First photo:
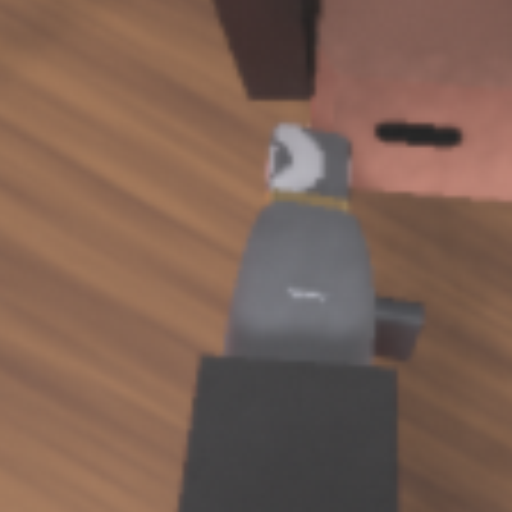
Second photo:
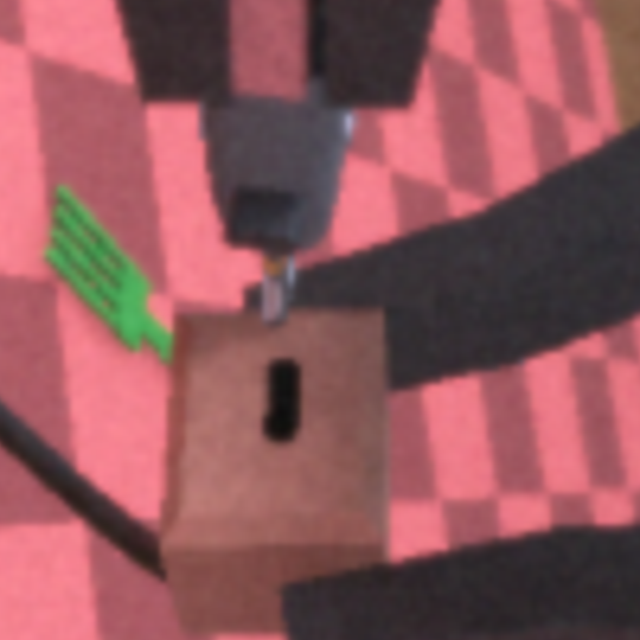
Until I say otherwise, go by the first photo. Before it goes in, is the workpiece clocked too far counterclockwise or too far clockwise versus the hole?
clockwise
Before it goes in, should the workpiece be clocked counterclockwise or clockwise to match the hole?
counterclockwise
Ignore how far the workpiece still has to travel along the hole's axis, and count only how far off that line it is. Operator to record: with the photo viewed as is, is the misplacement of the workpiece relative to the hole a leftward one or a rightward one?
Leftward
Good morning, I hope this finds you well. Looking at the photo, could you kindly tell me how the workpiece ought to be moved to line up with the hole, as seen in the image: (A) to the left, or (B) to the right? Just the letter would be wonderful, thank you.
B
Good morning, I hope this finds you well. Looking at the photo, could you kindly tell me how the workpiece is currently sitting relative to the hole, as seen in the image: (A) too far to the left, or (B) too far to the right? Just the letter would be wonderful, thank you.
A
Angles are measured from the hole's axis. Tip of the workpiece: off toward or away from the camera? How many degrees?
Away, 4°
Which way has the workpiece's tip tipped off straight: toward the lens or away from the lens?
Away from the lens, by 4°.
